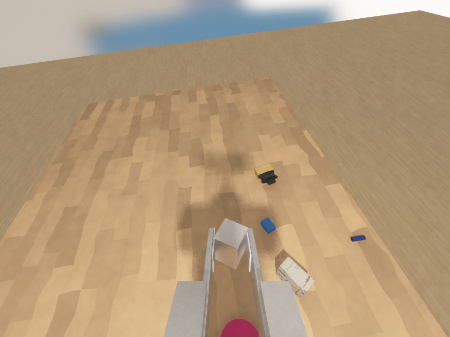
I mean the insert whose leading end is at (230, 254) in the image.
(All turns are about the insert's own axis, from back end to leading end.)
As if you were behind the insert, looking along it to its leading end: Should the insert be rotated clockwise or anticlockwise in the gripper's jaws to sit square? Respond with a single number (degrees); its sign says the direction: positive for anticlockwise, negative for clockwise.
+27
